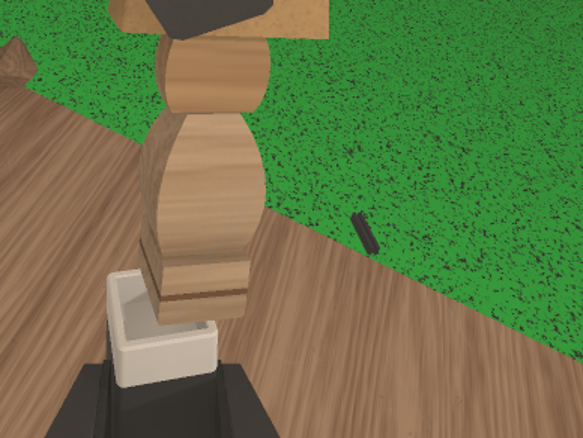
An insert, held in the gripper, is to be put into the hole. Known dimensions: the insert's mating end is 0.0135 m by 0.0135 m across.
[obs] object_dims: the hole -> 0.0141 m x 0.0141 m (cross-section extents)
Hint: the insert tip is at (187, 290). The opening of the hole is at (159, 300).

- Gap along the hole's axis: 13 mm
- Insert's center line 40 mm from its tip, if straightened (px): (194, 44)
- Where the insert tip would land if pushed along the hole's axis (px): (185, 364)
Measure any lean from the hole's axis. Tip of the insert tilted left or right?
Left
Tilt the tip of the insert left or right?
Right
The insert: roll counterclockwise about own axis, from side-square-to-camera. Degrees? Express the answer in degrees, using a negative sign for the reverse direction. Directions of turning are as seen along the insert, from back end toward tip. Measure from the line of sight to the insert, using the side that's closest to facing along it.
21.9
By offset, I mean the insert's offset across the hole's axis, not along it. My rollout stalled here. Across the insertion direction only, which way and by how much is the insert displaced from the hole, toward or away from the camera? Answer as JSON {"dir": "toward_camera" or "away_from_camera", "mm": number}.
{"dir": "toward_camera", "mm": 12}
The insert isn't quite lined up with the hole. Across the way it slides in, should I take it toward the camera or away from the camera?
away
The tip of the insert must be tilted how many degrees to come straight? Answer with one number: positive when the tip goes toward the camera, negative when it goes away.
-4.2°
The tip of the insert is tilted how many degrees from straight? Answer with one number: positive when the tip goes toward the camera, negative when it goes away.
+4.2°
